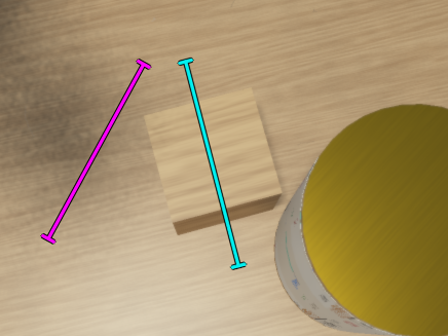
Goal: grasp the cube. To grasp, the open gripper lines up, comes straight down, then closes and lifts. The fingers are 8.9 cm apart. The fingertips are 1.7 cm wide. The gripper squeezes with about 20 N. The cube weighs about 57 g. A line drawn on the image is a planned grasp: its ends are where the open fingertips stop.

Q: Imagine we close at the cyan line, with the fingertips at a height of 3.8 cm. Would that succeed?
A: Yes
